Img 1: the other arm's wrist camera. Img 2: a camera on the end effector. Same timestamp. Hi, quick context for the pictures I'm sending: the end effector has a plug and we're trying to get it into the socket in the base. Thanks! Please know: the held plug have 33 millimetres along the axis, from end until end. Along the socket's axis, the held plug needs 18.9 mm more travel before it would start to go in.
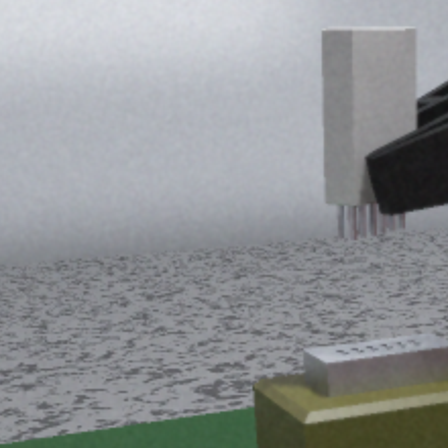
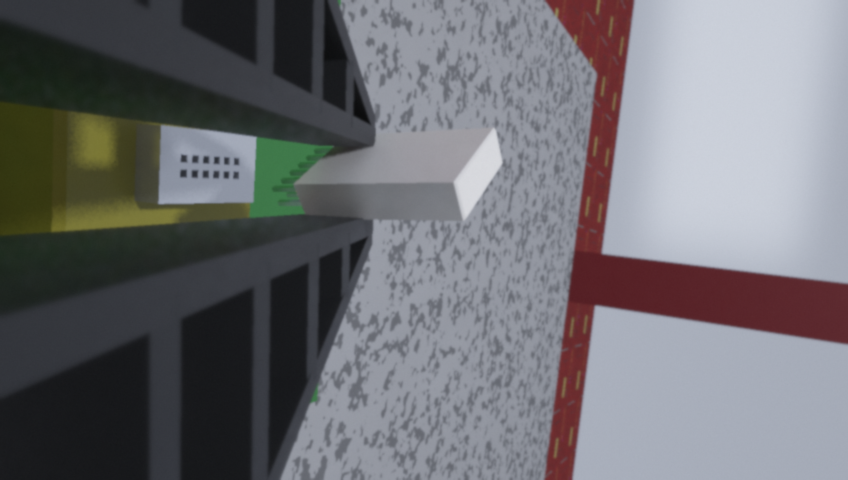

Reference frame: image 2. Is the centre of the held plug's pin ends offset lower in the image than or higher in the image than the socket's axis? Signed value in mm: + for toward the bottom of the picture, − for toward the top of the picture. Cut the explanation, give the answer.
0.2
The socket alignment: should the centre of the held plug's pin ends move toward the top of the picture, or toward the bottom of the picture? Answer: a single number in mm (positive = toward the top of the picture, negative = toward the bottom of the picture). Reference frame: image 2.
0.2
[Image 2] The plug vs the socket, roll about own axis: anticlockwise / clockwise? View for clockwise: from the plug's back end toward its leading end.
Anticlockwise
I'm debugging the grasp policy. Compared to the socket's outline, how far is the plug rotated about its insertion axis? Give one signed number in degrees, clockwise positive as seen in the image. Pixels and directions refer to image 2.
-31°
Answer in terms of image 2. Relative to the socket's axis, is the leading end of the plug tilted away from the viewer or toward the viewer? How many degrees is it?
Away, 1°
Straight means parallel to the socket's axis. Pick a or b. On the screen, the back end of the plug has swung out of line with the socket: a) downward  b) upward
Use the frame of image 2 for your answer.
b
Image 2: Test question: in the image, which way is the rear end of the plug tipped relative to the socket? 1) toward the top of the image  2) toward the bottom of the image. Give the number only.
1
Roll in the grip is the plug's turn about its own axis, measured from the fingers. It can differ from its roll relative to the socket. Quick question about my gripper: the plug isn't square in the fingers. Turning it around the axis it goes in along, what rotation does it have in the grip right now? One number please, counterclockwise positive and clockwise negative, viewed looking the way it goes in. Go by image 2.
31°
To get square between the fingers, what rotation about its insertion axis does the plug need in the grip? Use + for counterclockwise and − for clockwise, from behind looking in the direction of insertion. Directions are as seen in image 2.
-31°
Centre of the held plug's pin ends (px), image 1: (372, 233)
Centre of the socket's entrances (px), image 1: (380, 347)
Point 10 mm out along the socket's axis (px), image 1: (376, 287)
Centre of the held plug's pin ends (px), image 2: (298, 175)
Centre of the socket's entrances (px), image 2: (211, 167)
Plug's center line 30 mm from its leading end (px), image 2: (464, 172)
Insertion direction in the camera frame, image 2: [-0.89, -0.11, 0.44]
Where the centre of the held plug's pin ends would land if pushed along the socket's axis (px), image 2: (211, 168)
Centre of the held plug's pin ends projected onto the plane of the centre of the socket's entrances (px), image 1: (379, 347)
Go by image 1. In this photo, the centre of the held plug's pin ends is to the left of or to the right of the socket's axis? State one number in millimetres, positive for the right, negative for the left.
-0.2
